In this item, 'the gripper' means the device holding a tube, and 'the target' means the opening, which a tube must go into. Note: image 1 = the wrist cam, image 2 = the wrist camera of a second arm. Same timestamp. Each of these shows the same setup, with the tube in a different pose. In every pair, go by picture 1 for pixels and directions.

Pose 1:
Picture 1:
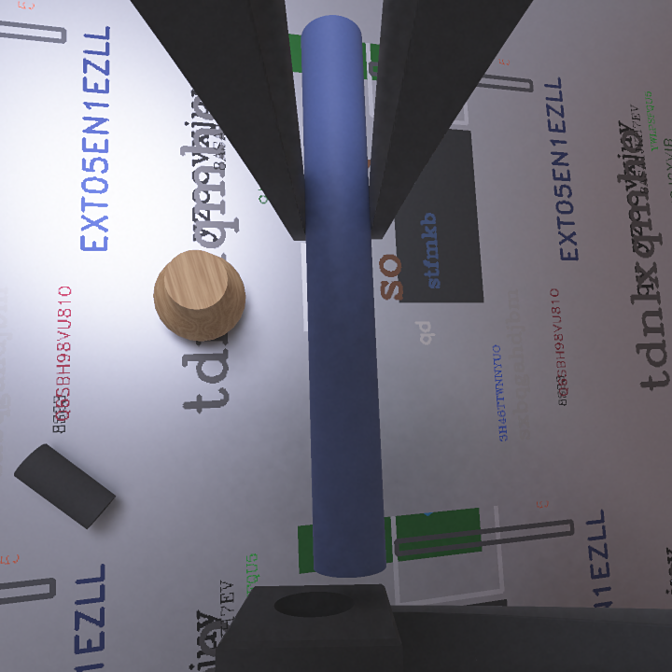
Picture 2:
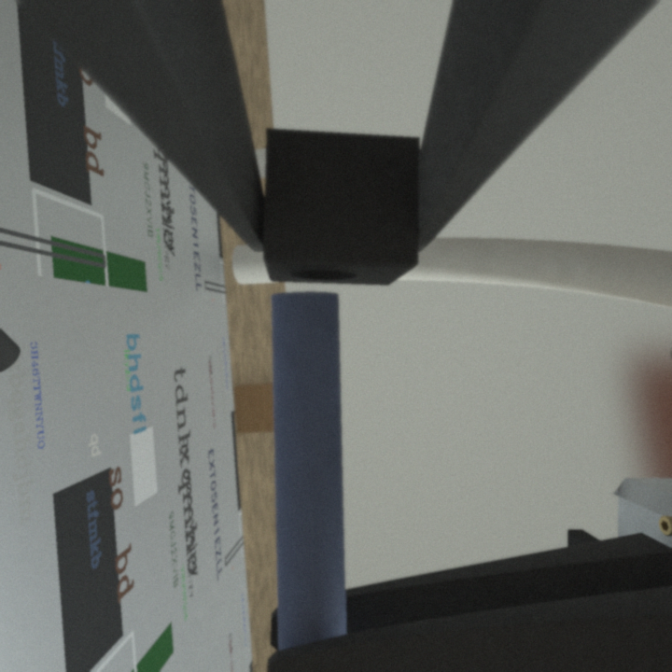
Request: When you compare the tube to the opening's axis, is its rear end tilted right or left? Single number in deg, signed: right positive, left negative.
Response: -0.8
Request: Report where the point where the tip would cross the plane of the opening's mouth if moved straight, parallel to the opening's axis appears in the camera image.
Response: (350, 595)

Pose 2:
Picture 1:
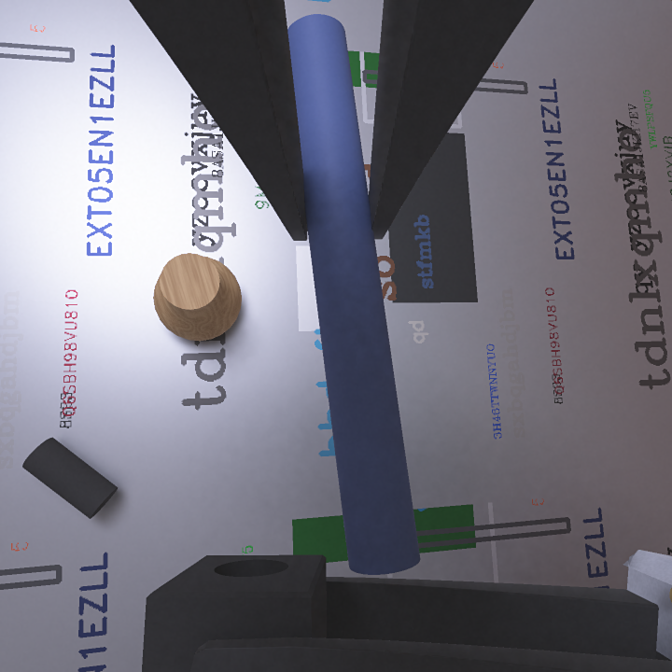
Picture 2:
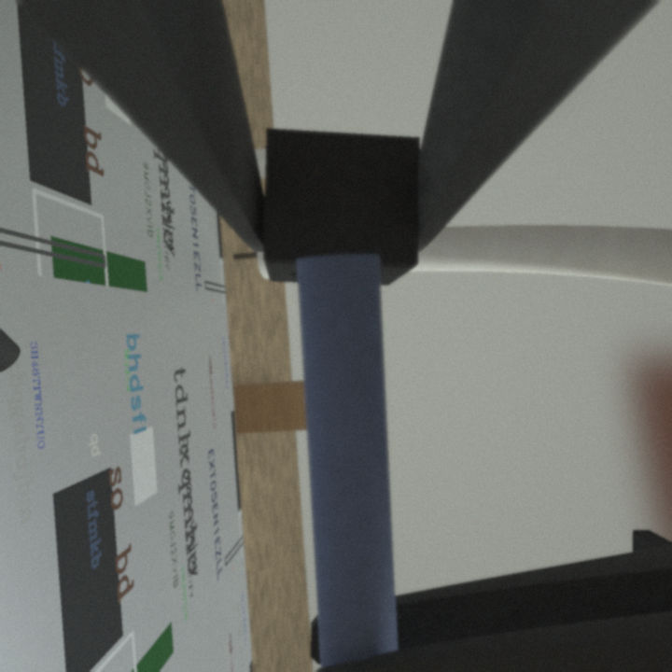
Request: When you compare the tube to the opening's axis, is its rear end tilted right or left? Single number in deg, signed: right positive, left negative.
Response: -6.5
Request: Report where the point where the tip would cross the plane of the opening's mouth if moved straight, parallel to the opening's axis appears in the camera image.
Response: (384, 568)

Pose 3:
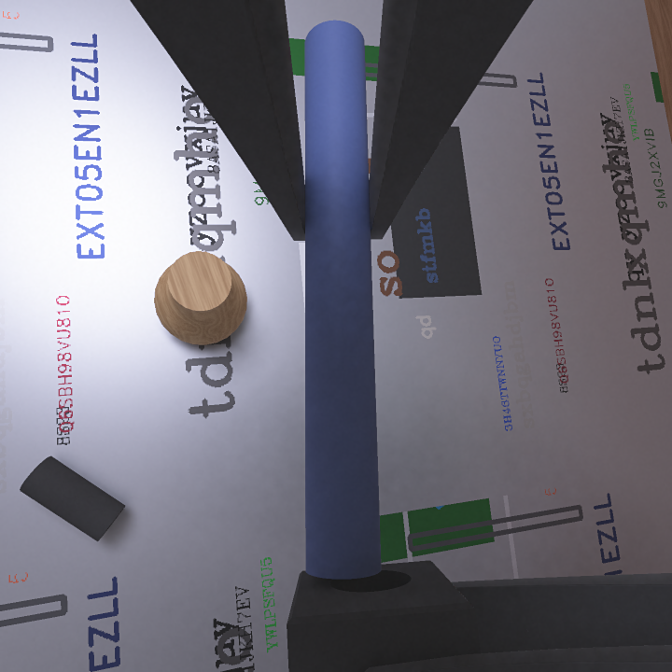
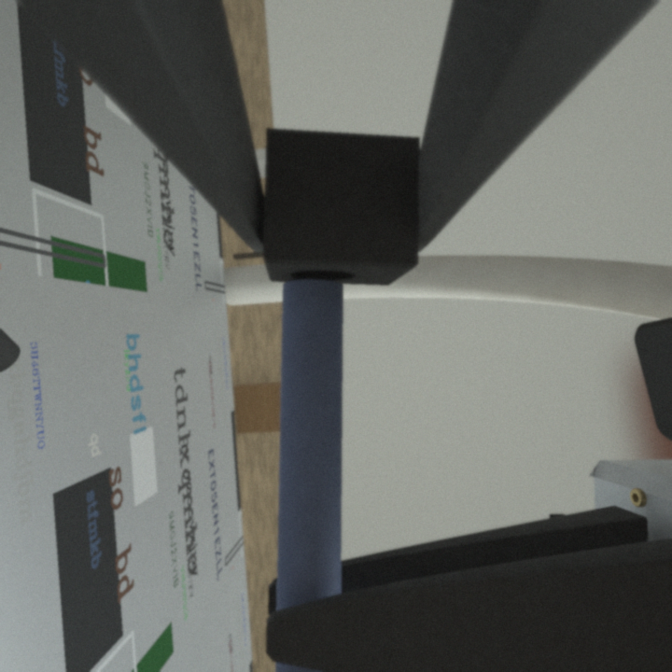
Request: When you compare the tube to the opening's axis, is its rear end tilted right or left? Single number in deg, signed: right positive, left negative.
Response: 3.4
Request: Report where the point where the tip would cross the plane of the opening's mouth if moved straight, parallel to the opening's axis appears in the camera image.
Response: (344, 579)
